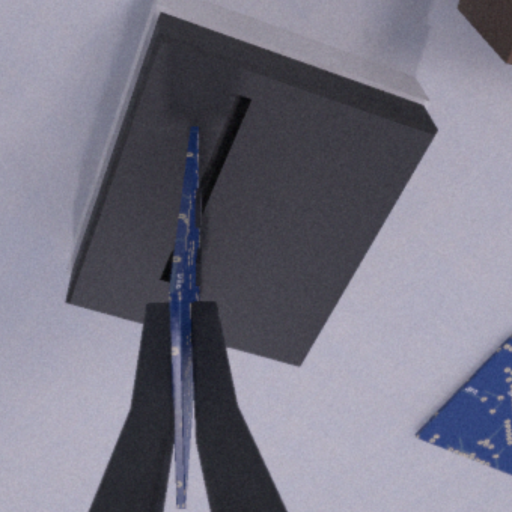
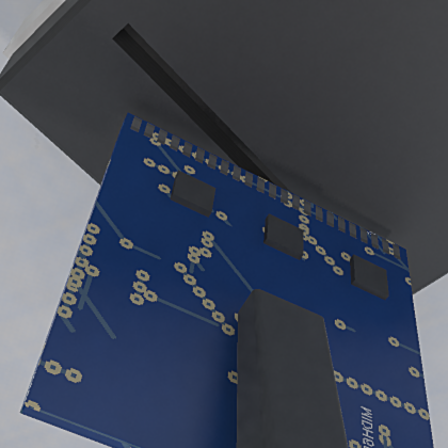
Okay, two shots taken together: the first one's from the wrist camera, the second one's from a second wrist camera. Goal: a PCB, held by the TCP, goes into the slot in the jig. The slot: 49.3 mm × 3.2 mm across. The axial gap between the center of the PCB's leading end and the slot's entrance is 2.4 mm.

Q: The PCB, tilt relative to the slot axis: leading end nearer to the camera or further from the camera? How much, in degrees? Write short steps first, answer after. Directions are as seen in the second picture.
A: If it were straight, the PCB would be seen about 30° from end-on
It's seen about 32° from end-on
Its back end leans 32 - 30 = 2° further from the camera, so its leading end points nearer to the camera
Answer: nearer, 2 deg
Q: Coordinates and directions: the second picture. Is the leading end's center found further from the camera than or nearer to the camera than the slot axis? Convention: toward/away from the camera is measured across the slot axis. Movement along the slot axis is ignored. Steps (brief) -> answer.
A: The second picture: leading end at [271, 187], slot at [240, 154]
The first picture: leading end at [195, 226], slot at [202, 196]
Let g be the gap along the axis, d the offset away from the second picture's camera, and s the offset to the right in the second picture
s ≈ 4.8 mm
In the second picture it looks 4.6 mm out along the axis: 0.47 g + 0.88 d - 0.04 s = 4.6
In the first picture it looks -1.6 mm across the axis (right is positive): -0.9 d + 0.44 s = -1.6
Solving: g = 2.5 mm, d = 4.1 mm
Answer: further
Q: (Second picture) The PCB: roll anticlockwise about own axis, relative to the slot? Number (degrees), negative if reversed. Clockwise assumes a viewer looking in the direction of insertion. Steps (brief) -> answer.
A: Across its leading end, its midline runs from [128, 117] to [400, 250]
Matched to the slot, that would run from [161, 75] to [364, 281]
So it's rolled about 21° anticlockwise
Answer: 21
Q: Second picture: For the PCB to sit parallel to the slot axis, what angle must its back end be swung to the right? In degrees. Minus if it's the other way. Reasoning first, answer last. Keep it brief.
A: Leading end at [271, 187]
20 mm back along its center line: [265, 269]
If it were straight, that would be at [271, 264]
The difference has a component of 5.8 px to the left
At about 7.56 px/mm, that's 5.8 / 7.56 = 0.8 mm
Its back end leans asin(0.8 / 20) = 2° that way, so its leading end points to the right
Answer: 2
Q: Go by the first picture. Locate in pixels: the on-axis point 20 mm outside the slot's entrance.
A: [203, 247]
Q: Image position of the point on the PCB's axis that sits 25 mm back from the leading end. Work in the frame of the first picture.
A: [189, 294]
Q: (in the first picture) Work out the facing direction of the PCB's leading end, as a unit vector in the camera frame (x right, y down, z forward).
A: [0.05, -0.54, 0.84]
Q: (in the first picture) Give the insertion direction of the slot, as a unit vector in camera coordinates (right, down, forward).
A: [-0.01, -0.56, 0.83]
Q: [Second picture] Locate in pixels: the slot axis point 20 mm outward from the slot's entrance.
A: [236, 226]
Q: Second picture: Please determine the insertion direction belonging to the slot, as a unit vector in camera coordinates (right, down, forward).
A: [0.02, -0.62, 0.78]
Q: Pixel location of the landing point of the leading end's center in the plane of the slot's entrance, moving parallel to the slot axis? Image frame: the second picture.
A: [271, 179]
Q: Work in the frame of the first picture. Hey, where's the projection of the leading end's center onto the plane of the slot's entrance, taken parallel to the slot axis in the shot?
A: [195, 220]
